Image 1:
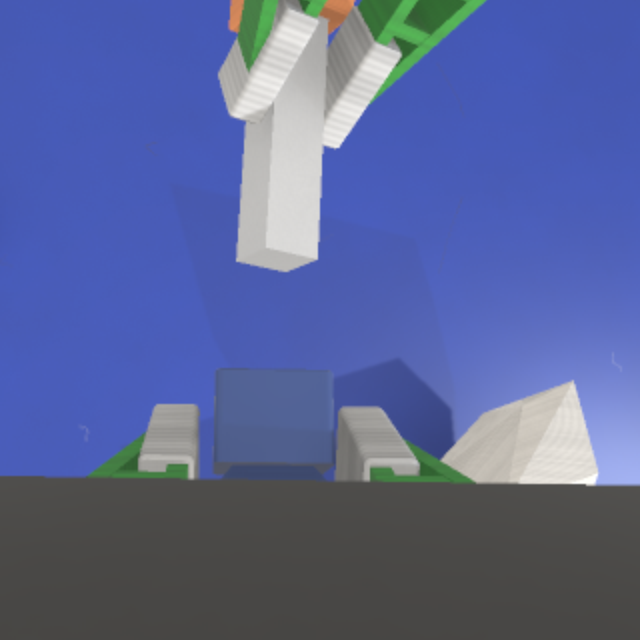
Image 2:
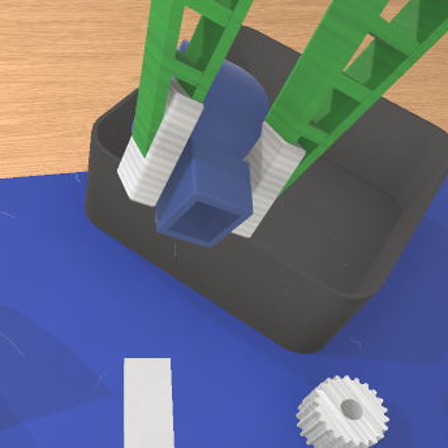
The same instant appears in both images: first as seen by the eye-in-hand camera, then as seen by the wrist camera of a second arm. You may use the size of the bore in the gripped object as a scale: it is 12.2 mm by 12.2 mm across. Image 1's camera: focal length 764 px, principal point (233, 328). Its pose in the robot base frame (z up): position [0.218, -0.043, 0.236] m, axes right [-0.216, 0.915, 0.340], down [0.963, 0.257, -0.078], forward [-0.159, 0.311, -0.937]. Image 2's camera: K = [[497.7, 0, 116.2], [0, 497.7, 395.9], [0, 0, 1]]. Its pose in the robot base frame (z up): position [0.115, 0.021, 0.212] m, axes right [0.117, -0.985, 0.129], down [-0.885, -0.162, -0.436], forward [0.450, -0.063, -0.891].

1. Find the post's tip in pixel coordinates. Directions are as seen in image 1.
(276, 260)
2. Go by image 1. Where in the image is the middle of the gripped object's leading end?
(270, 381)
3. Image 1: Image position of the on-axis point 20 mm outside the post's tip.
(270, 363)
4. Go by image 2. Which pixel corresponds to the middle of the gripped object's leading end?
(203, 223)
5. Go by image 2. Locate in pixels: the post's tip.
(146, 367)
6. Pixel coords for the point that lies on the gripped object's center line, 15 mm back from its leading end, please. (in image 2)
(200, 168)
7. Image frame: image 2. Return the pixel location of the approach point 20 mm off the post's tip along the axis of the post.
(144, 300)
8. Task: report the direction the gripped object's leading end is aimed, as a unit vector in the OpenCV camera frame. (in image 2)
[0.00, 0.97, -0.26]
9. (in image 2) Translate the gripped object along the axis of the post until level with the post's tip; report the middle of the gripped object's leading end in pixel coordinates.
(211, 324)
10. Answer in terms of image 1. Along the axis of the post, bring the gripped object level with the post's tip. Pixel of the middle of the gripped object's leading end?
(280, 213)
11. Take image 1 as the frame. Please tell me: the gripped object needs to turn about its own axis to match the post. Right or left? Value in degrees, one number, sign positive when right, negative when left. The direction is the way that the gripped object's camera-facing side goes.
27
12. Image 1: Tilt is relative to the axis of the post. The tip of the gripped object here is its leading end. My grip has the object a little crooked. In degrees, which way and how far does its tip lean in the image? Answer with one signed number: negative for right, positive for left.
3°
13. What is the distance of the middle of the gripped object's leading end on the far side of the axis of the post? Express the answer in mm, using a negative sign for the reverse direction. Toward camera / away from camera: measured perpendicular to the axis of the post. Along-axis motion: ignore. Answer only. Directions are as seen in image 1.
-26
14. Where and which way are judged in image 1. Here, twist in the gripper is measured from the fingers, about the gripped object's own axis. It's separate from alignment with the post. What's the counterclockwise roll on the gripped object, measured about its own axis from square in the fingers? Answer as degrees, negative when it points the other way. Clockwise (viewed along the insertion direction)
0
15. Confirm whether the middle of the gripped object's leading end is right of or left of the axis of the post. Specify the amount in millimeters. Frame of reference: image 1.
0 mm
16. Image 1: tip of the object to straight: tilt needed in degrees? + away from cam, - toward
-5°
